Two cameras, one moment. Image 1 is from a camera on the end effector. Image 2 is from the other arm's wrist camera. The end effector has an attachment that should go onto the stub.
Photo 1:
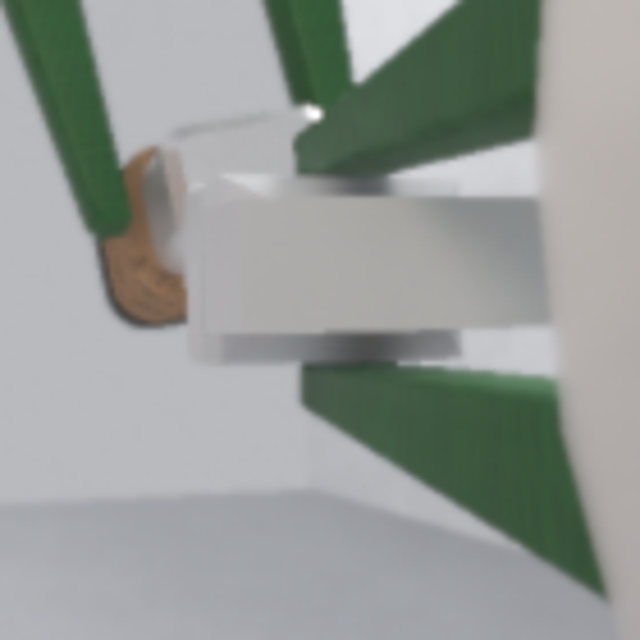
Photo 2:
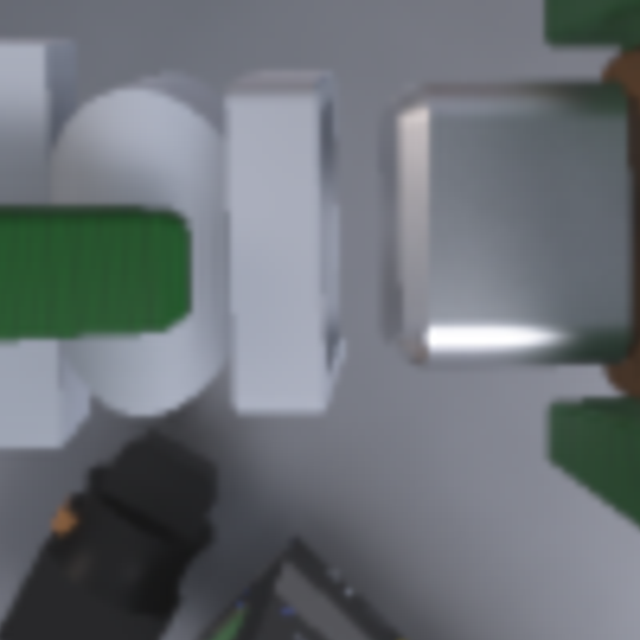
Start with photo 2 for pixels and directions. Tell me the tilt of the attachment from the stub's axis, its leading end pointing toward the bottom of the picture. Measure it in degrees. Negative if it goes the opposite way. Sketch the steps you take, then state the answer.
Leading end at [329, 234]
10 mm back along its center line: [223, 235]
If it were straight, that would be at [223, 234]
The difference has a component of 0.8 px toward the bottom of the picture
At about 10.66 px/mm, that's 0.8 / 10.66 = 0.1 mm
Its rear end leans asin(0.1 / 10) = 1° that way, so its leading end points toward the top of the picture
Final answer: -1
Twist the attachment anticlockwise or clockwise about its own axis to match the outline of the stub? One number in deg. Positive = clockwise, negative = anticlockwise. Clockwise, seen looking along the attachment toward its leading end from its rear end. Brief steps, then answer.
Across its leading end, its midline runs from [325, 76] to [333, 388]
Matched to the stub, that would run from [327, 77] to [331, 392]
So it's rolled about 9° clockwise
Final answer: -9
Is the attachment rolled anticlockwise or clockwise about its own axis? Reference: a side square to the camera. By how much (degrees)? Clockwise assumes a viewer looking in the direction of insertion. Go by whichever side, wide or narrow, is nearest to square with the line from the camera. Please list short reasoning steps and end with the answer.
Across its leading end, its midline runs from [325, 76] to [333, 388]
Square to the camera, that would run from [327, 76] to [331, 391]
So it's rolled about 8° clockwise
Final answer: 8° clockwise
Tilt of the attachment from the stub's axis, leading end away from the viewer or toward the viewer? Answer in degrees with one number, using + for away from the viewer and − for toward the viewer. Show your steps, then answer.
If it were straight, the attachment would be seen about 84° from end-on
It's seen about 94° from end-on
Its rear end leans 94 - 84 = 10° away from the viewer, so its leading end points toward the viewer
Final answer: -10
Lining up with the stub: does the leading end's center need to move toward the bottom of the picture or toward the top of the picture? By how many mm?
0.9 mm up
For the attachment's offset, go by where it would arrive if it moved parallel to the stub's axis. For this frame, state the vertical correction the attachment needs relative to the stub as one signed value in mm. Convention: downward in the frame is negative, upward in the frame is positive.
+0.9 mm
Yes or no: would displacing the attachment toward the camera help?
Yes
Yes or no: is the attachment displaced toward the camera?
No
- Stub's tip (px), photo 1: [259, 173]
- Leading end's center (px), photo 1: [295, 273]
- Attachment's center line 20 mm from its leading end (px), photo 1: [350, 268]
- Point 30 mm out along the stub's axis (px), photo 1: [325, 101]
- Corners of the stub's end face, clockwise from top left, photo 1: [176, 137], [319, 114], [342, 209], [197, 234]
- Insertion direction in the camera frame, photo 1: [-0.14, 0.19, 0.97]
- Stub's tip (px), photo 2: [389, 224]
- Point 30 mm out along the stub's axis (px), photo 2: [40, 226]
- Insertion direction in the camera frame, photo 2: [1.00, -0.01, 0.07]
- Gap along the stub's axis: 3.7 mm
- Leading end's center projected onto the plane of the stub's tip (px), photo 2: [368, 233]
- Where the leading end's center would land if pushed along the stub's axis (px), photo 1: [288, 278]
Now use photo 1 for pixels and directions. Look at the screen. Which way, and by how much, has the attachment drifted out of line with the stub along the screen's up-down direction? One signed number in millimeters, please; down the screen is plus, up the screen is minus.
+14.3 mm
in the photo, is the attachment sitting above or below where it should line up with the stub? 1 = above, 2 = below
2
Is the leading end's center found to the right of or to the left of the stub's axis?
Right
